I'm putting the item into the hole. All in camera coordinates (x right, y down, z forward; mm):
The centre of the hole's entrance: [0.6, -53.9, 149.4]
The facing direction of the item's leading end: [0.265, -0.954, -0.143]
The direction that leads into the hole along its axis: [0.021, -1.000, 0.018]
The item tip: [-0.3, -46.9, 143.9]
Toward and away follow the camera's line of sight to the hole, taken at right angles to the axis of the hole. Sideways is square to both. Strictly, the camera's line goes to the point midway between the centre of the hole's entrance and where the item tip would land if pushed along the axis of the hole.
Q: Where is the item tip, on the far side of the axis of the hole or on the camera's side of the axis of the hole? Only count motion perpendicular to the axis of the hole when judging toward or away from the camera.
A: camera's side
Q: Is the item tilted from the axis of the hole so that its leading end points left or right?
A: right
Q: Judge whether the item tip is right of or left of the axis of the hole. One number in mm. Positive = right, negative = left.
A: -0.7
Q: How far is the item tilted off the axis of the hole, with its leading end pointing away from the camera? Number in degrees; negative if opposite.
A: -10
